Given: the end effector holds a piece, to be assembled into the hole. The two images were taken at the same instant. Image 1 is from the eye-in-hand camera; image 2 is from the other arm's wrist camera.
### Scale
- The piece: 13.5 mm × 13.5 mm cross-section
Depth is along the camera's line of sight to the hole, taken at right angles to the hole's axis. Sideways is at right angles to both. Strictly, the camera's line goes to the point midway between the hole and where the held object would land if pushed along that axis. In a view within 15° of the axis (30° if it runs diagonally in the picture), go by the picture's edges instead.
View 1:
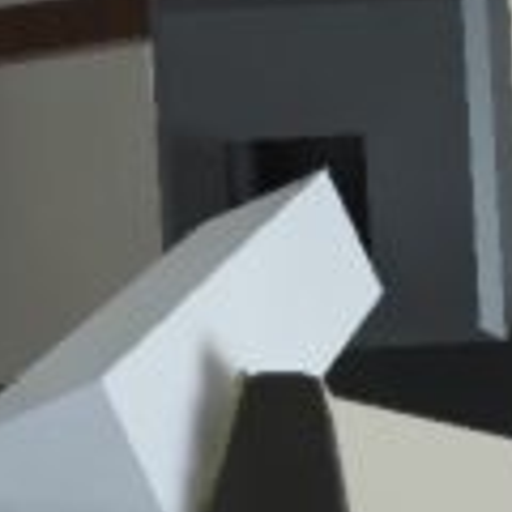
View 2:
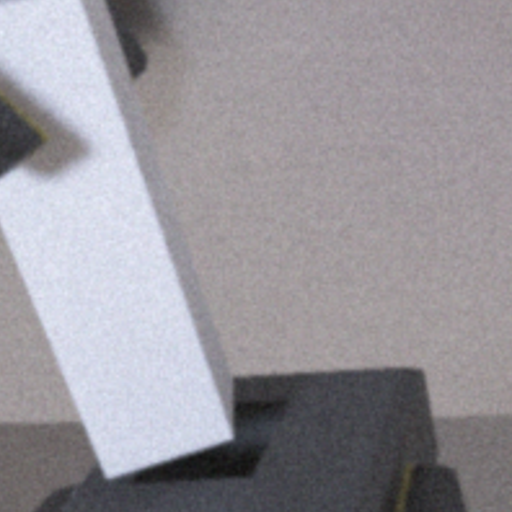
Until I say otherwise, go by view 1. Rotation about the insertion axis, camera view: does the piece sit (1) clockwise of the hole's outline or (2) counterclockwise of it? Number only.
2
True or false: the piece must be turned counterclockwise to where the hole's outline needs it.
False
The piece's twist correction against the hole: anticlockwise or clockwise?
The twist correction is clockwise.
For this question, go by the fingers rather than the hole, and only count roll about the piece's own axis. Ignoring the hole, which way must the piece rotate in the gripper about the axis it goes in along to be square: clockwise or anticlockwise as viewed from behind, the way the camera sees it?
clockwise
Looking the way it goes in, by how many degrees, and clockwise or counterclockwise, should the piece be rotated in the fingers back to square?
It should be rotated 21° clockwise back to square.
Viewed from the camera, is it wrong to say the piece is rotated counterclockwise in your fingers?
No
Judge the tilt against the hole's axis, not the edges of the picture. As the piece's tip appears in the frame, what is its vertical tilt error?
Tip tilted up
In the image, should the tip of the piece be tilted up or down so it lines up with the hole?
down
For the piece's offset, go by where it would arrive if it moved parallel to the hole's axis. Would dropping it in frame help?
No
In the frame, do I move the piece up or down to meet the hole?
up
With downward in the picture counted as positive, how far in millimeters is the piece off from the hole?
+4.3 mm
